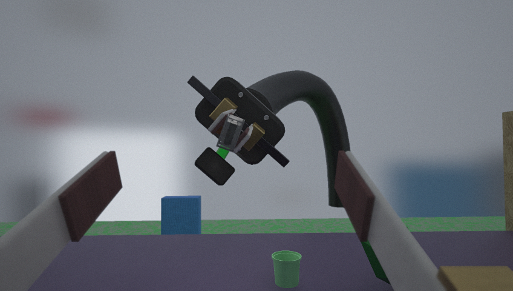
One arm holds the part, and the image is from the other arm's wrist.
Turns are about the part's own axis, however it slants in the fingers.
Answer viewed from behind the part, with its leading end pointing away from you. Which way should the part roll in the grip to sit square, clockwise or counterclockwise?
Counterclockwise
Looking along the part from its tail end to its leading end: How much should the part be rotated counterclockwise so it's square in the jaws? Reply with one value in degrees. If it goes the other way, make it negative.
+20.8
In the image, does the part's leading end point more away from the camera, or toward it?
Toward
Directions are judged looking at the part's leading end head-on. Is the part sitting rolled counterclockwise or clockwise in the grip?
Counterclockwise
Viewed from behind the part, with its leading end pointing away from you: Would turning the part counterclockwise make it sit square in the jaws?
Yes
